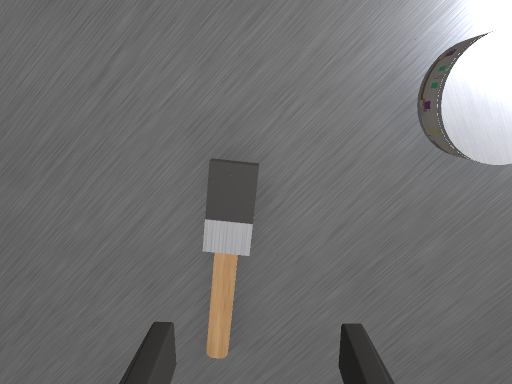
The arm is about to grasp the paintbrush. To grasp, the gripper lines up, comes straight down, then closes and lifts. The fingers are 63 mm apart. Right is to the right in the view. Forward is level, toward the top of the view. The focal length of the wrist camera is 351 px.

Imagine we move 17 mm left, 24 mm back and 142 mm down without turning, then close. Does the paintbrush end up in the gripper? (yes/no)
yes

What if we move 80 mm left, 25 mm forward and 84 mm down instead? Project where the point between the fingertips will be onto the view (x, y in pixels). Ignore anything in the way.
(124, 215)

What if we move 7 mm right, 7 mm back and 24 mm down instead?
(273, 322)
